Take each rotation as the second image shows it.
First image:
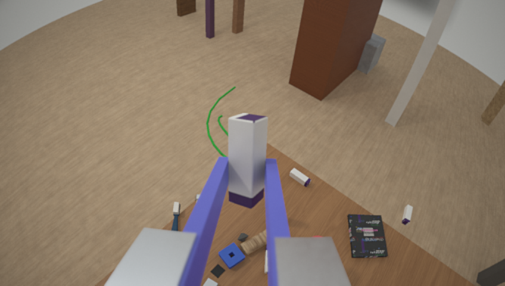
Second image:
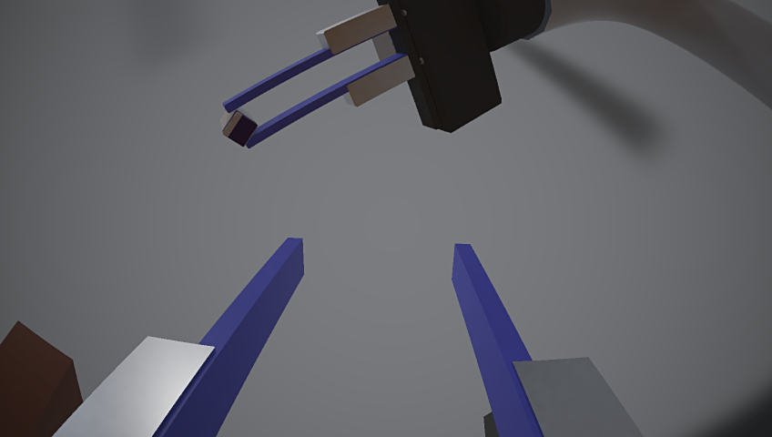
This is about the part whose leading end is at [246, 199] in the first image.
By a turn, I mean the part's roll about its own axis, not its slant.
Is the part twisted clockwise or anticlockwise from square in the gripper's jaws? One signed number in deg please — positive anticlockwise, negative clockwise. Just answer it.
27.1
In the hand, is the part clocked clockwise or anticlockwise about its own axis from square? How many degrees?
27.1° anticlockwise
